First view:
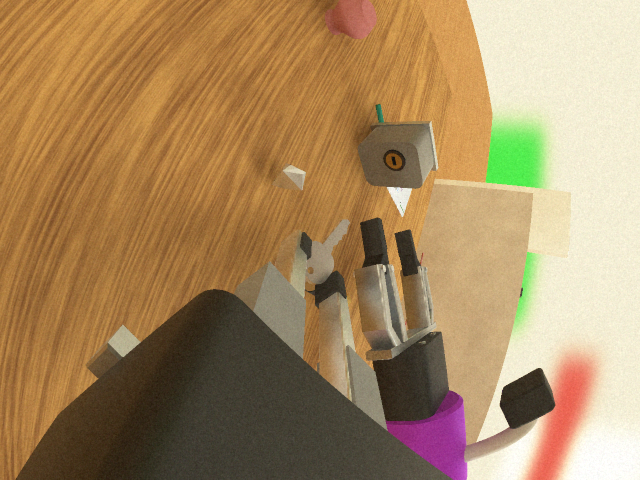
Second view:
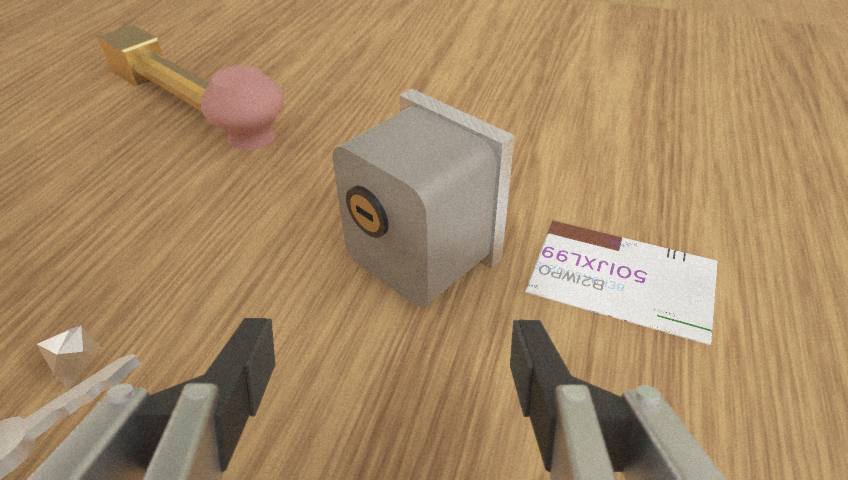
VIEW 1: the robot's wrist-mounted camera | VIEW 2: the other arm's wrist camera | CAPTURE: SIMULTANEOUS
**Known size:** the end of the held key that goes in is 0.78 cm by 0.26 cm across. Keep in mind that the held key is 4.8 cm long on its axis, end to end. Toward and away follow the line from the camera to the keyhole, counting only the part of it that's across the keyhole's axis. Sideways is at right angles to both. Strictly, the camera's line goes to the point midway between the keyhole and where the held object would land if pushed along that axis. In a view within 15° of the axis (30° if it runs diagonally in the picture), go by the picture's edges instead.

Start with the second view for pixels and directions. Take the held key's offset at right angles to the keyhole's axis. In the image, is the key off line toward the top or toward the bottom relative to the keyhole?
Toward the top
